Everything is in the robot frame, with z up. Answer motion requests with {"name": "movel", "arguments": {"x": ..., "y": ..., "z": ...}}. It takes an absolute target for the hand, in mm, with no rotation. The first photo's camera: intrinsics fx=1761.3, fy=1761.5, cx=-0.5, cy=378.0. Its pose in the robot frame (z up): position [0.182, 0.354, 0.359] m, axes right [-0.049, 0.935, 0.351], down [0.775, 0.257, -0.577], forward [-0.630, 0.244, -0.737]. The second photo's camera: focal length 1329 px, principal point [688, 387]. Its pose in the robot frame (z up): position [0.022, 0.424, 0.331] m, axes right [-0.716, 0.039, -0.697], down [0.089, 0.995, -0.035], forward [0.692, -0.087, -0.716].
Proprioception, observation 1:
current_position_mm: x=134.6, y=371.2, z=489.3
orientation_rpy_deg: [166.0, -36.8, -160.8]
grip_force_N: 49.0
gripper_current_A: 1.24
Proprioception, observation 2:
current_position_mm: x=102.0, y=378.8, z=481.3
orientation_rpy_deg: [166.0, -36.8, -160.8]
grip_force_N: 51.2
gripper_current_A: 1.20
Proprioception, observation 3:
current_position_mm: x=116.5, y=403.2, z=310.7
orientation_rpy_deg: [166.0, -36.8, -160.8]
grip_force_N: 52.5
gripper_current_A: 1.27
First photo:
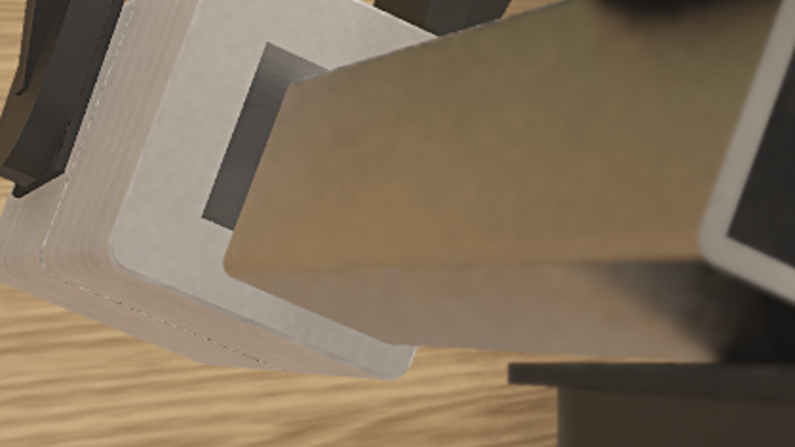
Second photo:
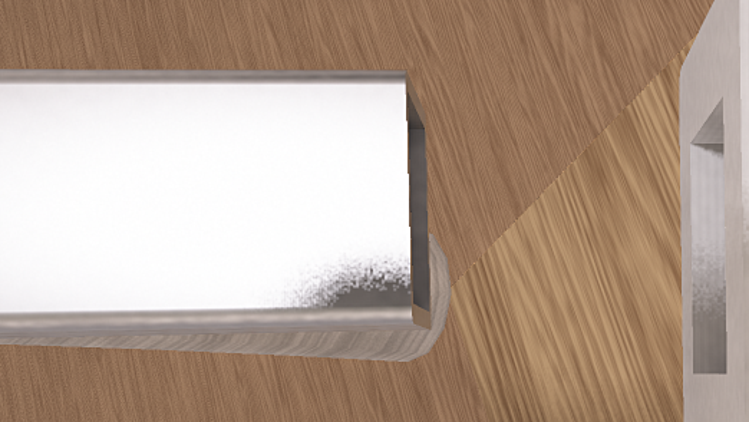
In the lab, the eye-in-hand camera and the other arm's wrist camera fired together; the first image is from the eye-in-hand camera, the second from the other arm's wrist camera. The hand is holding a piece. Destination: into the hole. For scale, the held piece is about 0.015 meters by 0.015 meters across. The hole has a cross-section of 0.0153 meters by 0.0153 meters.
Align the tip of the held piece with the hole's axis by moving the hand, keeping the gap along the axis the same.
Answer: {"name": "movel", "arguments": {"x": 111.8, "y": 406.9, "z": 314.6}}

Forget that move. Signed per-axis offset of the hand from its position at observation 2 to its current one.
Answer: x=14.5, y=24.4, z=-170.6
